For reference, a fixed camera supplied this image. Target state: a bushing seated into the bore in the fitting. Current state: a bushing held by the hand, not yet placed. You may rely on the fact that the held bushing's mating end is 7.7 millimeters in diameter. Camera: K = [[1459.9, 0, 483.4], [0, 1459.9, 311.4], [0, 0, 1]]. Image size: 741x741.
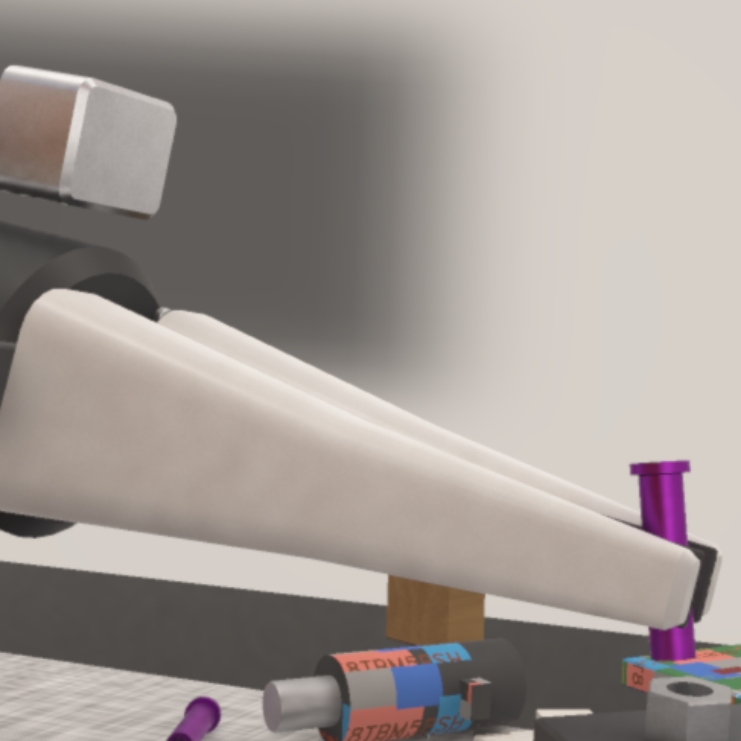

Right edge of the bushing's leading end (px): (696, 657)
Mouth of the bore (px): (689, 689)

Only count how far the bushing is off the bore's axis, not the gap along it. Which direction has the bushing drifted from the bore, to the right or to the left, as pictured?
It has drifted to the left.

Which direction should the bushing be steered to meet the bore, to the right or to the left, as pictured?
It should be steered to the right.
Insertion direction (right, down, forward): [-0.06, 1.00, 0.05]
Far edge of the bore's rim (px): (690, 682)
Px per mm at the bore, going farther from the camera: 1.8
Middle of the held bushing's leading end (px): (673, 658)
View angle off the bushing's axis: 84°
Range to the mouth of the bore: 25.8 cm
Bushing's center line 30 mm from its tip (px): (660, 479)
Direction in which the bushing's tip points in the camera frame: [0.05, 0.99, -0.13]
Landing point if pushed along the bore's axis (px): (671, 689)

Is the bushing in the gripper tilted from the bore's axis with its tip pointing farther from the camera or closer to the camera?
Closer

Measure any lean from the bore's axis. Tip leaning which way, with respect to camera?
Toward the camera.
